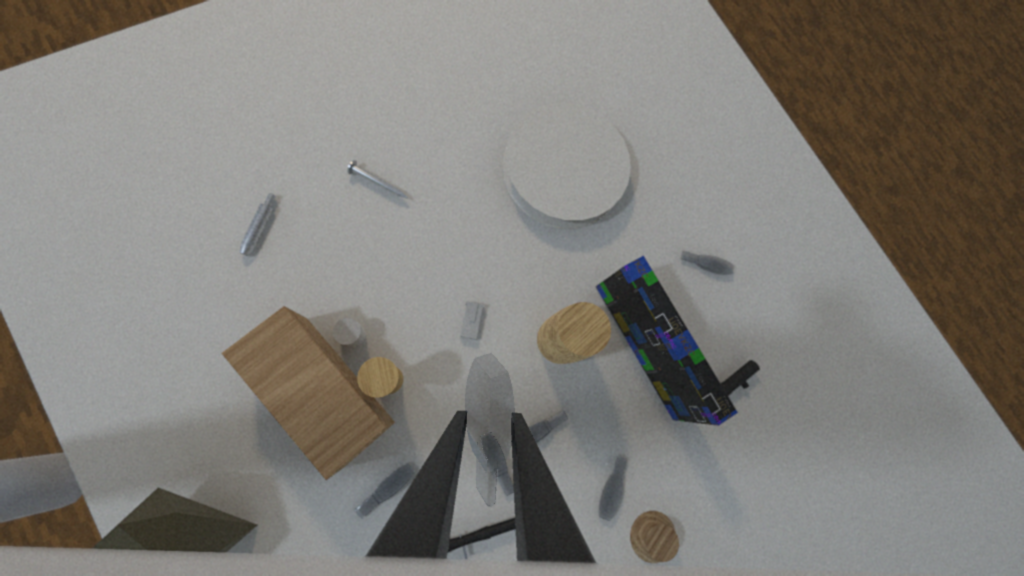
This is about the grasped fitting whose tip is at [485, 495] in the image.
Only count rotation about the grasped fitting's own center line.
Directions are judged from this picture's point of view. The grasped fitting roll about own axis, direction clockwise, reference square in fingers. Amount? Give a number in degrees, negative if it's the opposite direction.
-31
